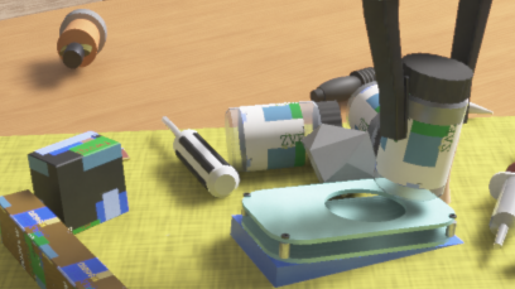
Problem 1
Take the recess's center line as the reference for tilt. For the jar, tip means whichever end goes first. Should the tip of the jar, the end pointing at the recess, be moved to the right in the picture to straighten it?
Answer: Yes
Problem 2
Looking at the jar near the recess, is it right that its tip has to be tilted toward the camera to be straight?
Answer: Yes
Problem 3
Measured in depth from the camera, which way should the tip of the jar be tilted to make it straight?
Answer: Toward the camera
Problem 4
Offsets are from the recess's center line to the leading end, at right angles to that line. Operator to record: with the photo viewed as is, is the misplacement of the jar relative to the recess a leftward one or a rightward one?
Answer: Rightward
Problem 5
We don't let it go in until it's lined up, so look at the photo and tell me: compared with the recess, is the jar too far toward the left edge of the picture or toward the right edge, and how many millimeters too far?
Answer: Toward the right edge, 20 mm
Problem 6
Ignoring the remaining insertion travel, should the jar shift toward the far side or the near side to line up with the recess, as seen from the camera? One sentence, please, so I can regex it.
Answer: It should shift toward the near side.
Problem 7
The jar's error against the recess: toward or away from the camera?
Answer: Away
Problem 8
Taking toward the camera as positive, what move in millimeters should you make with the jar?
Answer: 6 mm
